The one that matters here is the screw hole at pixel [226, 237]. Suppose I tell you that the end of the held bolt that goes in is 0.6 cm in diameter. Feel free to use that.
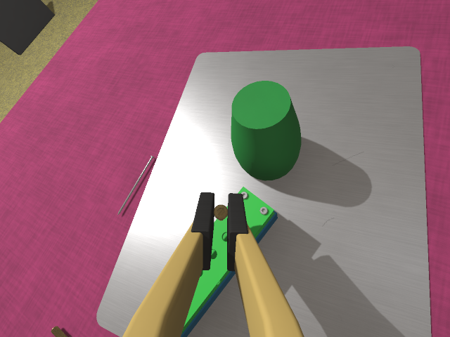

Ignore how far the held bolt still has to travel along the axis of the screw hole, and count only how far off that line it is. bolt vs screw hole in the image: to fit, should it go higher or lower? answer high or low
low
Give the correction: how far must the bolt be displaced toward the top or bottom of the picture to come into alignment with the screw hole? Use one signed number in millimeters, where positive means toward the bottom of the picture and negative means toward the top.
+12 mm
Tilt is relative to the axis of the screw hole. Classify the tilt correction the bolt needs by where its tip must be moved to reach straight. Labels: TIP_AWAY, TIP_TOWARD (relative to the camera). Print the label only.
TIP_TOWARD
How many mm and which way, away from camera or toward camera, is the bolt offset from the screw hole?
8 mm away from the camera.
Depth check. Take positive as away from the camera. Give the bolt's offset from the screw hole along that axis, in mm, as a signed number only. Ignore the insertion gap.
+8
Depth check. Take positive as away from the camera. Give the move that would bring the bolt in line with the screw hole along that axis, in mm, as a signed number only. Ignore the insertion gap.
-8
